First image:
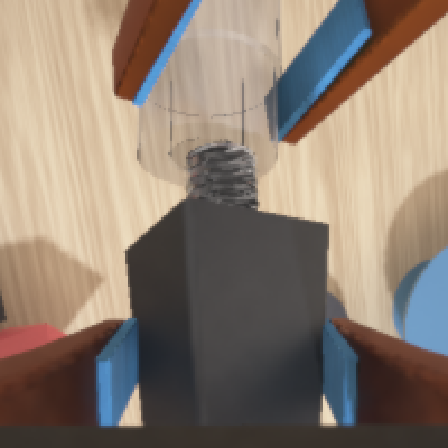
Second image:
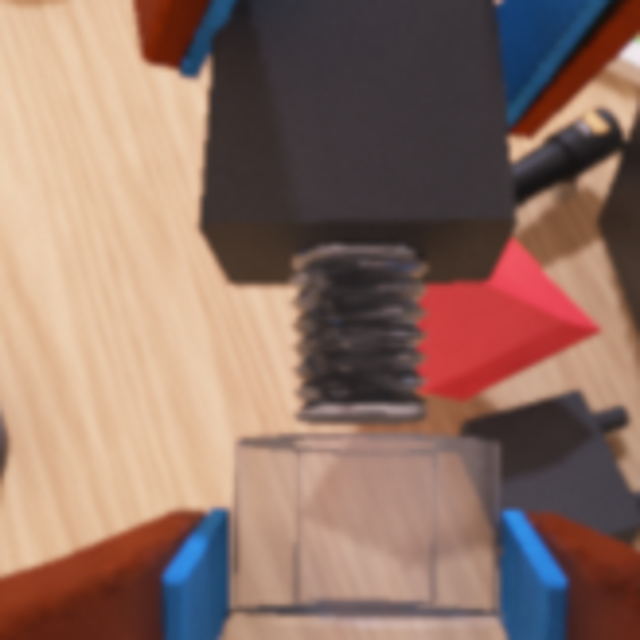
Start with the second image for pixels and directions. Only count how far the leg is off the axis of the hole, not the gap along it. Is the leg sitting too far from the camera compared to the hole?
No
